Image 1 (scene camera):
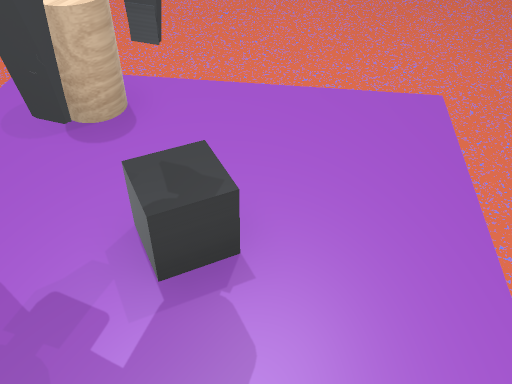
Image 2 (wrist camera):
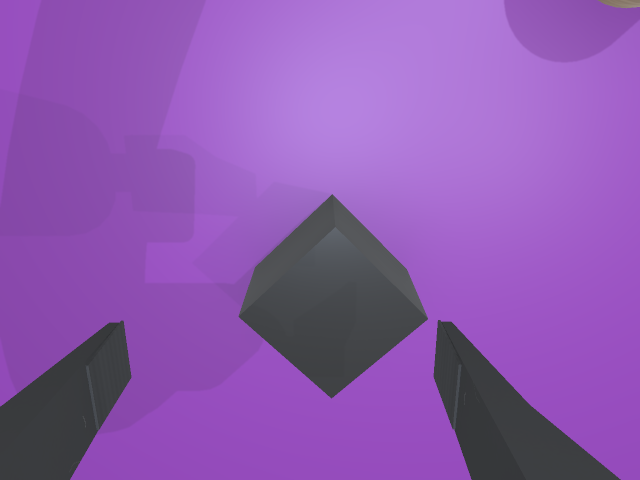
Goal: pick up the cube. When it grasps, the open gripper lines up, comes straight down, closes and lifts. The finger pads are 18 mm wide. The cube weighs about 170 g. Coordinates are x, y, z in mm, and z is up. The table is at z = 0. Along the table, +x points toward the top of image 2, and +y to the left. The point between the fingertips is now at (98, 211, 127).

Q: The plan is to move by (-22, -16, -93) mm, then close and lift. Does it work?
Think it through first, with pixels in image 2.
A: Open fingertips: (240, 287) and (424, 286)
Their height above the table: 34 mm
Way in: clear.
The fingers overlap it by 23 mm from their tips.
Width at the pads: 80 mm
Once gripped, the pads press on it head-on.
Weight: about 170 g
Center of mass: (332, 290), 4 mm horizontally from the middle of where it's gripped
The pads can hold that.
Answer: Yes.

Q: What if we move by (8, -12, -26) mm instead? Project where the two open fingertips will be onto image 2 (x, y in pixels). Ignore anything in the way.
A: (192, 283) and (457, 283)

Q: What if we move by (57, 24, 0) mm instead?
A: (2, 142) and (354, 140)
